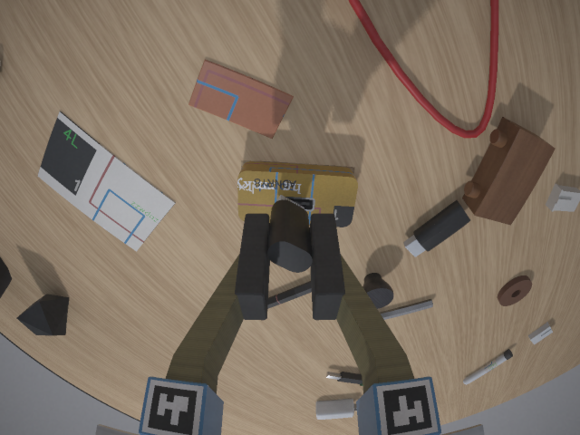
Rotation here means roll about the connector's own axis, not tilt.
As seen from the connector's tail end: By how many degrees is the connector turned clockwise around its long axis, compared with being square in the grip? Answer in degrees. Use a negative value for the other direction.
+31

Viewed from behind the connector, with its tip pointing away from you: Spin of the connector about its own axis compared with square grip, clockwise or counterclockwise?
Clockwise

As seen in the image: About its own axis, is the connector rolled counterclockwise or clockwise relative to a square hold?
Clockwise

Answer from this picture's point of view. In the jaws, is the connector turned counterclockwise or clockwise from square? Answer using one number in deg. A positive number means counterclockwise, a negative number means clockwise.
-31
